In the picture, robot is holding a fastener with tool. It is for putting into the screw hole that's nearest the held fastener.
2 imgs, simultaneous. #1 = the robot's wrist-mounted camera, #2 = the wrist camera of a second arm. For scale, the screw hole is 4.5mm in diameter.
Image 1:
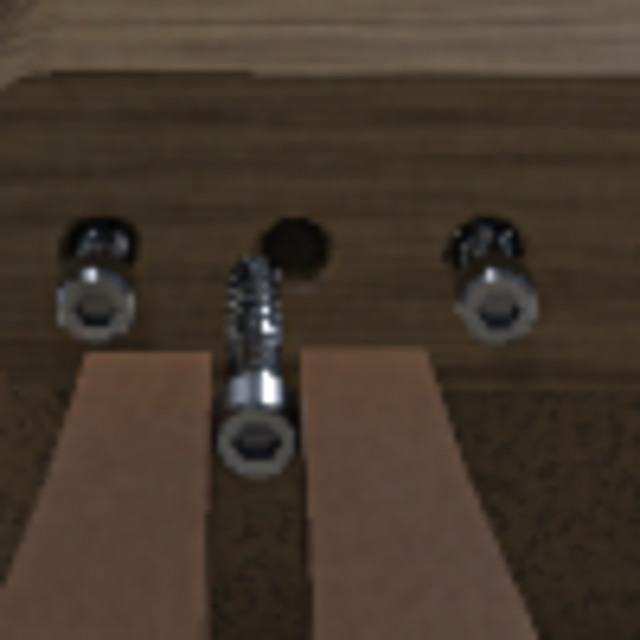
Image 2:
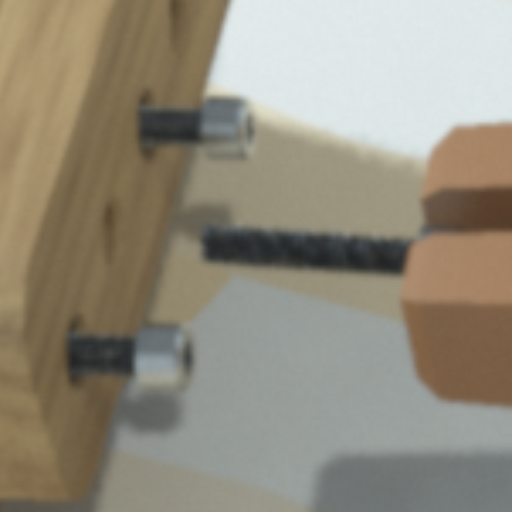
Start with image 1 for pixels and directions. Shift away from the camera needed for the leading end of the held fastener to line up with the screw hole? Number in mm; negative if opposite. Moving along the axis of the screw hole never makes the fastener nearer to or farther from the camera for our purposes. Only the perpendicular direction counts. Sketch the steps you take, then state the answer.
Image 1: leading end at (253, 276), screw hole at (294, 254)
Image 2: leading end at (204, 243), screw hole at (114, 235)
Let g be the gap along the axis, d the offset away from image 1's camera, and s the offset to the right in image 1
s ≈ -2.5 mm
In image 1 it looks 1.2 mm out along the axis: 0.42 g + 0.91 d + 0.02 s = 1.2
In image 2 it looks 6.1 mm out along the axis: 0.96 g + 0.19 d + 0.19 s = 6.1
Solving: g = 7.2 mm, d = -2.0 mm
Final answer: 2.0

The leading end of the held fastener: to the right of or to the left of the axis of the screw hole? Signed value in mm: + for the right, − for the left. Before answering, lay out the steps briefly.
Leading end at (253, 276), screw hole at (294, 254)
Gap along the axis ≈ 7.2 mm
Pushed straight in, it lands at (252, 225)
Its miss has a component of 40.8 px to the left
Scale that way ≈ 16.43 px/mm
Offset = 40.8 / 16.43 = 2.5 mm
Final answer: -2.5

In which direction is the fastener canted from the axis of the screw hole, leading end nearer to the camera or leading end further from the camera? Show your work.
Leading end at (253, 276)
10 mm back along its center line: (255, 364)
If it were straight, that would be at (254, 355)
The difference has a component of 8.7 px further from the camera
At about 16.48 px/mm, that's 8.7 / 16.48 = 0.5 mm
Its tail end leans asin(0.5 / 10) = 3° that way, so its leading end points nearer to the camera
Final answer: nearer
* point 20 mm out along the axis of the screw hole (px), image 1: (302, 412)
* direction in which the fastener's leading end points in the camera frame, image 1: [0.01, -0.35, 0.94]
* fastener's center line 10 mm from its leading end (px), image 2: (348, 253)
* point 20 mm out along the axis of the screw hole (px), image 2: (395, 245)
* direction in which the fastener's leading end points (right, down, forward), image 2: [-1.00, -0.07, -0.02]
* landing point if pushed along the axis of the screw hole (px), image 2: (101, 239)
